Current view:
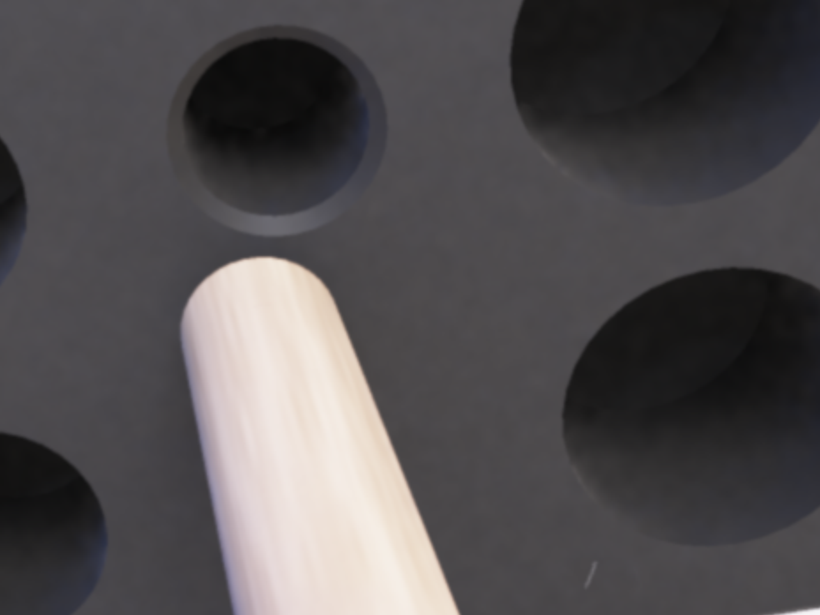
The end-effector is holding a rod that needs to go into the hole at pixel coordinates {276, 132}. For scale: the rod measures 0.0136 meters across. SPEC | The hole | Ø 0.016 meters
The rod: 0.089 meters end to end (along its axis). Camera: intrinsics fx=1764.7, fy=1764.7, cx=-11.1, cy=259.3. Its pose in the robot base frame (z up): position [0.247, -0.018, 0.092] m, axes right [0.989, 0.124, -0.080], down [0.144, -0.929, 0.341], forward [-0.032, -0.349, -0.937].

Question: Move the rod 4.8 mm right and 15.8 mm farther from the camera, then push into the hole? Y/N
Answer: No. That move goes the wrong way. Tilt the rod's back end 3° left and 4° closer to the camera, pivoting on its tip. Shift the rod 4.8 mm right and 15.8 mm closer to the camera. Then slide it straight in.
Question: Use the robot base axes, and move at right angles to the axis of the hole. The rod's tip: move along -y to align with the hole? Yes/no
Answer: No
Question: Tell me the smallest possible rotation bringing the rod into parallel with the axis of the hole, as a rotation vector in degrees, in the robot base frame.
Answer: [-2, -4, 0]
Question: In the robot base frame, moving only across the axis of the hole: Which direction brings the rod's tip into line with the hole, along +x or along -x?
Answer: -x
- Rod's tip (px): [259, 330]
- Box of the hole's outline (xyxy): [182, 41, 370, 220]
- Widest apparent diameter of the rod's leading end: 158 px
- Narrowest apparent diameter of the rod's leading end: 140 px
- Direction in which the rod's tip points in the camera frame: [0.02, -0.39, 0.92]
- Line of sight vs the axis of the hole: 16°
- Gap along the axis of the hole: 4.5 mm
